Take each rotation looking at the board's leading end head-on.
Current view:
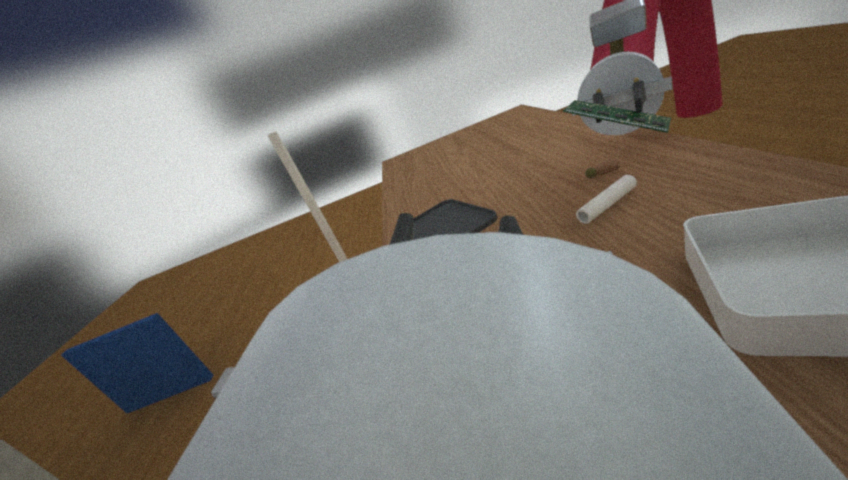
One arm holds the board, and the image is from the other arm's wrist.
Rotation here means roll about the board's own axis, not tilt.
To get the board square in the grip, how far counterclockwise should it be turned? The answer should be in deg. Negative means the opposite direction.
26
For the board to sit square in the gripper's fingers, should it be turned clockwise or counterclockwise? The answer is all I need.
Counterclockwise
